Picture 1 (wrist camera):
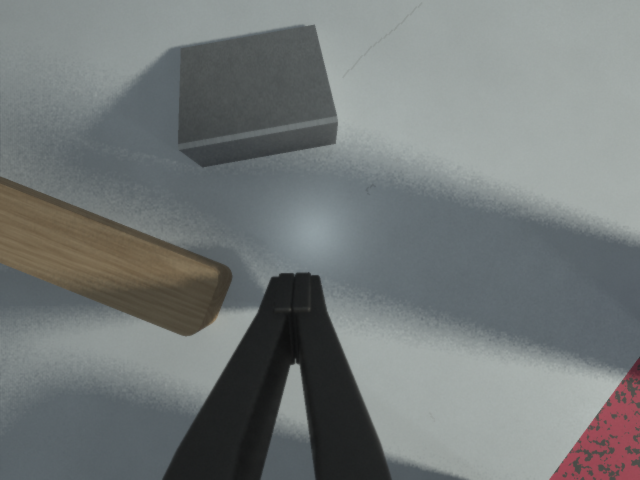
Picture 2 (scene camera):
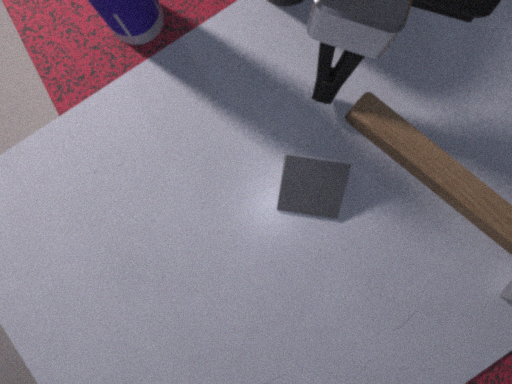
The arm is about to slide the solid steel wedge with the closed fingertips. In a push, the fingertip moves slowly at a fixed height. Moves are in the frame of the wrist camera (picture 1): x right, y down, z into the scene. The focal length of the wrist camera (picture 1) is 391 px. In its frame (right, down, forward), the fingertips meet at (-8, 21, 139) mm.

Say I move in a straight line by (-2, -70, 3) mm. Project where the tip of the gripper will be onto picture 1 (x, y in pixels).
(290, 106)

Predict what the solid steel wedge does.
It slides, and turns counterclockwise by about 25° (seen from above).
